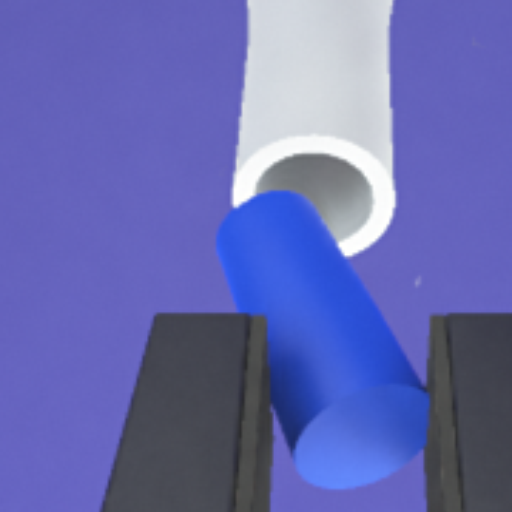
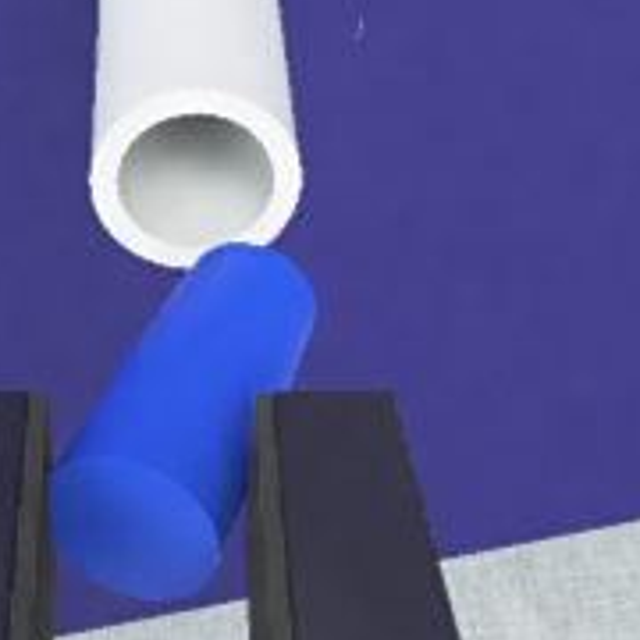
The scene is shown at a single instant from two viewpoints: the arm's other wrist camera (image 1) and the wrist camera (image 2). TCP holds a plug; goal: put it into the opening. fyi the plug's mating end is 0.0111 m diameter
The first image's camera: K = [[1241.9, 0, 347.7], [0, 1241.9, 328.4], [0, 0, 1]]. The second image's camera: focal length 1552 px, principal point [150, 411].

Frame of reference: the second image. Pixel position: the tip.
[250, 299]
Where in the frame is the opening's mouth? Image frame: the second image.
[195, 182]
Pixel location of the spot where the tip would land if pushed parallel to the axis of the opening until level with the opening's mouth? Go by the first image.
[272, 169]
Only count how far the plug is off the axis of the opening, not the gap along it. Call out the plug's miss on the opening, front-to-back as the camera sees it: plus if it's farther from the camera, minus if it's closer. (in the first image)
-3.6 mm
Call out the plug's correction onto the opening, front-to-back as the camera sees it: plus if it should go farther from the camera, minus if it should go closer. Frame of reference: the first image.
+3.6 mm
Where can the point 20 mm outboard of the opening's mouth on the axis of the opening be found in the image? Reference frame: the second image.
[202, 348]
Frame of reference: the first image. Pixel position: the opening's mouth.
[313, 201]
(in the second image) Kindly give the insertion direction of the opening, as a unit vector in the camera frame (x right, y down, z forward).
[0.00, -0.66, 0.76]
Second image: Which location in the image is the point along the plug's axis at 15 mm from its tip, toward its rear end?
[183, 426]
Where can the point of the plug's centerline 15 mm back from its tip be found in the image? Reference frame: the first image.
[322, 347]
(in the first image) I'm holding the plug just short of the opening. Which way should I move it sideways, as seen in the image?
Right.
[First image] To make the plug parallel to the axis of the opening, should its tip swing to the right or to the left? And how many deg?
20 degrees right
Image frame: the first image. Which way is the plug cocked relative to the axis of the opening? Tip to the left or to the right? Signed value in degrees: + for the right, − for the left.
-20
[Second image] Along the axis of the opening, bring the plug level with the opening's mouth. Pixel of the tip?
[244, 226]
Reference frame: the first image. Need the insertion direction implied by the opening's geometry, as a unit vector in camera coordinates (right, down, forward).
[0.00, -0.71, 0.70]
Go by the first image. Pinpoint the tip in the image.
[268, 233]
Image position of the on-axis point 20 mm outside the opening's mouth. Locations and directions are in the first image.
[309, 348]
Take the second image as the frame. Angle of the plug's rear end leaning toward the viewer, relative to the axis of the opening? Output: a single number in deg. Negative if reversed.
2
